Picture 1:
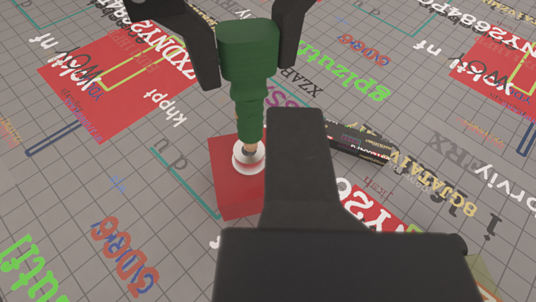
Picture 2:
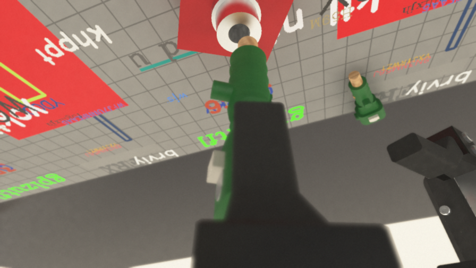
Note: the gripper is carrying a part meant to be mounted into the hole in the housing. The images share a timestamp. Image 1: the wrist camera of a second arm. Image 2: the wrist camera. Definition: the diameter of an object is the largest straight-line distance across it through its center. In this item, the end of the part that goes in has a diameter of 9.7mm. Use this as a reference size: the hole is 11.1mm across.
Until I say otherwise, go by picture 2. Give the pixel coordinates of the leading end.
(247, 44)

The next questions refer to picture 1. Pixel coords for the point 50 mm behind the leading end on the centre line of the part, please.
(248, 87)

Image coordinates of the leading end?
(250, 146)

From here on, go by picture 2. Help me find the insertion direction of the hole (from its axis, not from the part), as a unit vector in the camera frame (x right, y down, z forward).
[-0.10, -0.81, 0.58]

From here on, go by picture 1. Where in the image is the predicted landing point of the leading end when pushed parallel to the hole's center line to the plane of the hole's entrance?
(251, 153)

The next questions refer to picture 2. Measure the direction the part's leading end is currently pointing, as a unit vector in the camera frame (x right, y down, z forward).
[0.02, -0.78, 0.63]

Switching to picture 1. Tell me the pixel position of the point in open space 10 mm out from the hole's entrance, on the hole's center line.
(248, 142)

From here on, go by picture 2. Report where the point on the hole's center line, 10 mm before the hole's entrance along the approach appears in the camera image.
(241, 46)

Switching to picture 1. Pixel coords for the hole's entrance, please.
(249, 149)

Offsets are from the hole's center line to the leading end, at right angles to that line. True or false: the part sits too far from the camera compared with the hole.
False

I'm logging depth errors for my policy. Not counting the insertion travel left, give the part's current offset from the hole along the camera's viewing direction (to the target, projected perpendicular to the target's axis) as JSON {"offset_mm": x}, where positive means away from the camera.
{"offset_mm": -2.9}

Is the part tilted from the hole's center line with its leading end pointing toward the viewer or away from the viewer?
Toward

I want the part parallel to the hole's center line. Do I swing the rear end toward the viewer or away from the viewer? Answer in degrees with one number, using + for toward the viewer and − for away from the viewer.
7

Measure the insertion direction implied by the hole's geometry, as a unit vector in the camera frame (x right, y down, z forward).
[-0.04, 0.49, 0.87]

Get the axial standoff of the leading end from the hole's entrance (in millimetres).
9.3 mm

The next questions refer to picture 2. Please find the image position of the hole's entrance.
(239, 33)

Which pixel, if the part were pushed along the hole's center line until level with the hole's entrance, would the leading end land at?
(245, 33)

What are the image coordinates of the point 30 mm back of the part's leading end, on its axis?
(248, 86)
